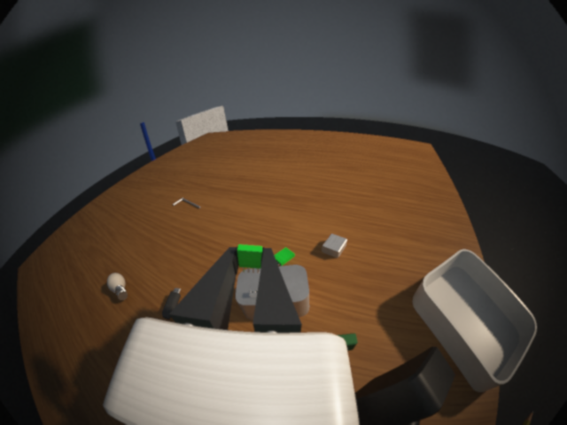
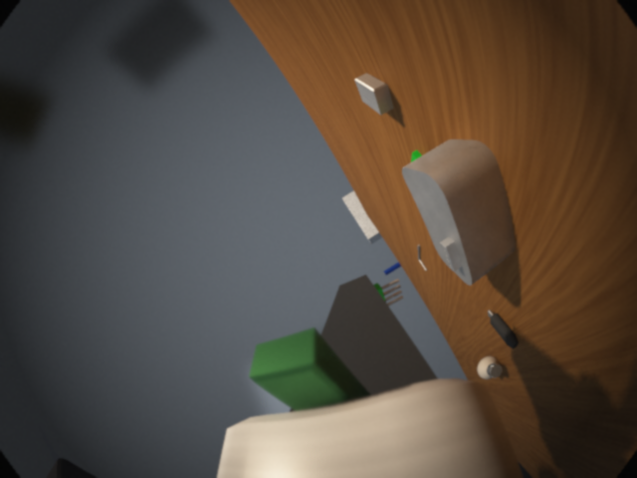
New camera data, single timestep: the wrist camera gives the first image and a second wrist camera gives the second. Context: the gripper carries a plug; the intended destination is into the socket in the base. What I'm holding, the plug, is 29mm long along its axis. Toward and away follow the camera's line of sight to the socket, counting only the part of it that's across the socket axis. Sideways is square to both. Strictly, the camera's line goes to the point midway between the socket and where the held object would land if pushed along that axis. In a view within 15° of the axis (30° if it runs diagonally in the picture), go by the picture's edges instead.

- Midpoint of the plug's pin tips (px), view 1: [250, 272]
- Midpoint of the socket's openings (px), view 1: [258, 291]
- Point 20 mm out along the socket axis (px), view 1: [253, 276]
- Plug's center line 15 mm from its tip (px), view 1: [250, 260]
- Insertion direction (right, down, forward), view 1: [0.10, 0.81, 0.58]
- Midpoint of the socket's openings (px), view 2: [447, 257]
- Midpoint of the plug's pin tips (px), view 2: [400, 288]
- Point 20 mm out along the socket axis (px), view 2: [411, 281]
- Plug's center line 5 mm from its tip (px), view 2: [391, 293]
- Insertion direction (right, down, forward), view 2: [0.84, -0.52, -0.16]
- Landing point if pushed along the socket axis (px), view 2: [447, 258]
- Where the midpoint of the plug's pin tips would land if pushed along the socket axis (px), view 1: [257, 291]

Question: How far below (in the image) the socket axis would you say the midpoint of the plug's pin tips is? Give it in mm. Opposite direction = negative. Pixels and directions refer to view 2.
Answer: 0.4

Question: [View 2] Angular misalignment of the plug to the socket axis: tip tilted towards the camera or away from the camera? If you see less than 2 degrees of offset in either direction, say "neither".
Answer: Away

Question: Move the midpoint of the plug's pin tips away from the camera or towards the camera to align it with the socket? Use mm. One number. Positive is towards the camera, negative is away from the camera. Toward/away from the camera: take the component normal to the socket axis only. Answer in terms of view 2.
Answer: 0.5
